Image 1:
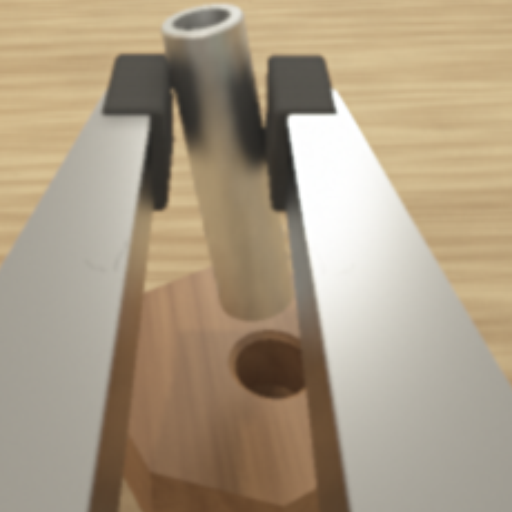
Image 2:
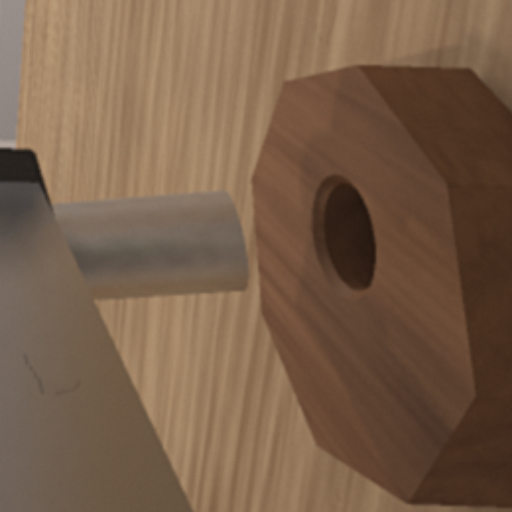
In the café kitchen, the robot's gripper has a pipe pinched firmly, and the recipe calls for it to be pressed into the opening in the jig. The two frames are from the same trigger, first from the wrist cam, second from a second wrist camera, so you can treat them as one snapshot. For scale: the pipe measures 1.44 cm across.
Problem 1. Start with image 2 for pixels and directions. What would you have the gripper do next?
Swing the pipe's tail end 6° toward the top of the picture and 9° to the near side, pivoting on its tip. Move the pipe 1.0 mm toward the top of the picture and 4.3 mm to the near side. Then push it straight in.
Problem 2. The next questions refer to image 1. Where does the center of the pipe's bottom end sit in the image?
(256, 295)
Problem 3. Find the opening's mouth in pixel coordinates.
(272, 363)
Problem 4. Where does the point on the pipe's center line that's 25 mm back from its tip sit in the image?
(234, 182)
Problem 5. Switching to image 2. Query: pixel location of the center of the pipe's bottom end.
(233, 239)
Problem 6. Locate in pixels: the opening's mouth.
(341, 235)
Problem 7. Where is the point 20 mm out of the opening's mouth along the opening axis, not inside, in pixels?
(204, 231)
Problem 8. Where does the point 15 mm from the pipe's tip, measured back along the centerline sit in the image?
(131, 246)
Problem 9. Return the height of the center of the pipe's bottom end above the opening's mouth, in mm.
14.2
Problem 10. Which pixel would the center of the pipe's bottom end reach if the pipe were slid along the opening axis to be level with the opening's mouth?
(327, 242)
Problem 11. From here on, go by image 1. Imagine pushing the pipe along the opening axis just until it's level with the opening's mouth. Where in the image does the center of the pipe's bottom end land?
(255, 350)
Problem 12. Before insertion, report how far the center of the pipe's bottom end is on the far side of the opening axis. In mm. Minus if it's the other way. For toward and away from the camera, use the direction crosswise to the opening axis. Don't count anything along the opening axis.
+2.7
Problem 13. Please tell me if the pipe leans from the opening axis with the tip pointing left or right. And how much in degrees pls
11° right
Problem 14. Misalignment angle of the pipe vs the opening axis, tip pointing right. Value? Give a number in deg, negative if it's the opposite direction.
+11
